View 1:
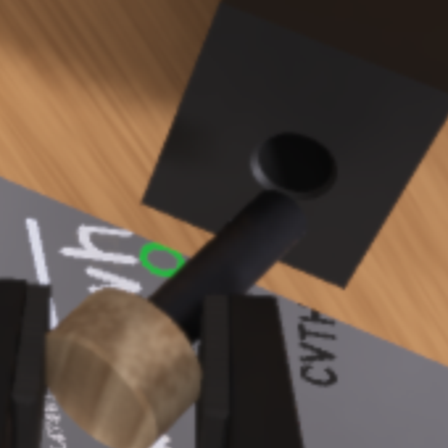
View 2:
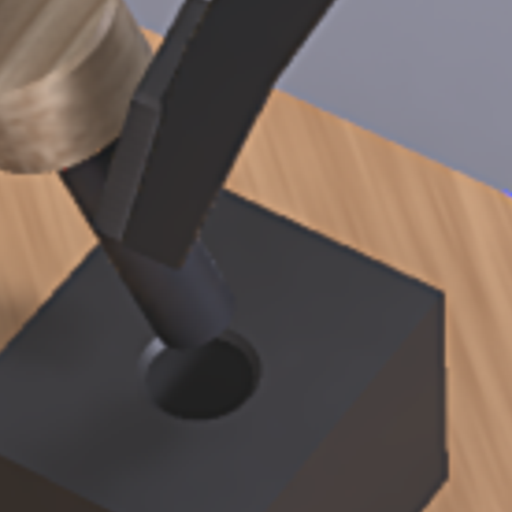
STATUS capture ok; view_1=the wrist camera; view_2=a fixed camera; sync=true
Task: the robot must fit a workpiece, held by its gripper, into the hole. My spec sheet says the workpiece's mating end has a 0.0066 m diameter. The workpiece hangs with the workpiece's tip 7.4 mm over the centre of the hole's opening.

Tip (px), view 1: (281, 214)
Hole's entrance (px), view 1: (293, 166)
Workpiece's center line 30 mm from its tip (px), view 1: (103, 385)
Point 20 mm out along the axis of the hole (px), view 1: (249, 289)
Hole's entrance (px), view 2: (198, 372)
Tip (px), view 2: (195, 316)
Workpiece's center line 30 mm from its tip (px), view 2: (29, 41)
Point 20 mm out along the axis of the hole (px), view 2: (185, 196)
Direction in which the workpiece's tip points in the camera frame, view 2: [0.38, 0.74, 0.55]
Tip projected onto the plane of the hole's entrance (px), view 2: (200, 379)
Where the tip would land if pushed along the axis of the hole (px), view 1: (296, 172)
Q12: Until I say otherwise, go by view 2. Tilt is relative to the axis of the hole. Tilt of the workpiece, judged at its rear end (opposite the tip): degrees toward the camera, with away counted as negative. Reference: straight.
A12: -6°
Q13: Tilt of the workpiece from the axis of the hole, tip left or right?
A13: Right
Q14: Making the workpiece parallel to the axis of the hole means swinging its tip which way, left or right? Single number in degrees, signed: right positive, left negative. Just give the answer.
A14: -20
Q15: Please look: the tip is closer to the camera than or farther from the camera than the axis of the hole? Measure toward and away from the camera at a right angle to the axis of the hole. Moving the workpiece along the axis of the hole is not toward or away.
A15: Closer
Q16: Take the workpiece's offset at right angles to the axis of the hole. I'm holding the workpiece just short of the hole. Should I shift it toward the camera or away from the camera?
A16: I should shift it away from the camera.
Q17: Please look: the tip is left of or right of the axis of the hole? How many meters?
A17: Right, 0.0001 m
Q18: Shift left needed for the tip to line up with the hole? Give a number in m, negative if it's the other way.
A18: +0.0001
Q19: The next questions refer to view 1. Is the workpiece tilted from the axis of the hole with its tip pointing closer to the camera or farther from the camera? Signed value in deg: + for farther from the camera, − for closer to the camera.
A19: -6
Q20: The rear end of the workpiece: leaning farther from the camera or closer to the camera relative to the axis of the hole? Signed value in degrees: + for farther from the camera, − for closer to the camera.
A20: +6
